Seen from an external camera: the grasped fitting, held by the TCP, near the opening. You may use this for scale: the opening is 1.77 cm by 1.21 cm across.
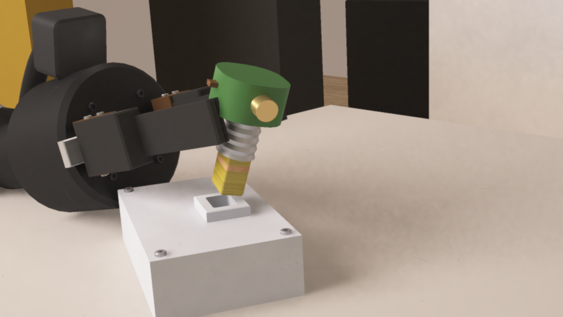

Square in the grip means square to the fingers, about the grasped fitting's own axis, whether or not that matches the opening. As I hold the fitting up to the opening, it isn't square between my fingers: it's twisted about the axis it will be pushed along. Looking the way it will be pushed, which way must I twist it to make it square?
Counterclockwise
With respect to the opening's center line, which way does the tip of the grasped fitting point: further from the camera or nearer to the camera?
further
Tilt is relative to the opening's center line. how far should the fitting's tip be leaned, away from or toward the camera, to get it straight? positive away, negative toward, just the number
-6°
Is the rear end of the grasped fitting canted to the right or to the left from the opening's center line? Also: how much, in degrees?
right, 16 deg
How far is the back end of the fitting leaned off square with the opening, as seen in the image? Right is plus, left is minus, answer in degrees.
16°
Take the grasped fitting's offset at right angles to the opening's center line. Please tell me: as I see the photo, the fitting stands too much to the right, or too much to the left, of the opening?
Too much to the right
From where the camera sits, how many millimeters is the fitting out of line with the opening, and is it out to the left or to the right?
3.2 mm, to the right
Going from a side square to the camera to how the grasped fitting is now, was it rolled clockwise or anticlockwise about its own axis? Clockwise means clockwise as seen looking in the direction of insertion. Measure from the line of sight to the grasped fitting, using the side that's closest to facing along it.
anticlockwise
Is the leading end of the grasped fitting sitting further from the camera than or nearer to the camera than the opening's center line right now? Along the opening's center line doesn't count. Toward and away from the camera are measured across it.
further
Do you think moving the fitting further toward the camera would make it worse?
No
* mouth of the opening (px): (221, 200)
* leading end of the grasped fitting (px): (226, 188)
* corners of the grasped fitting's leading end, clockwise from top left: (211, 180), (232, 182), (242, 196), (220, 194)
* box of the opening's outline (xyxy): [204, 193, 238, 208]
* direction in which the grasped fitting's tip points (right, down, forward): [-0.23, 0.92, 0.32]
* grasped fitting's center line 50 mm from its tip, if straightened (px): (219, 87)
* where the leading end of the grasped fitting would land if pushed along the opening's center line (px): (227, 197)
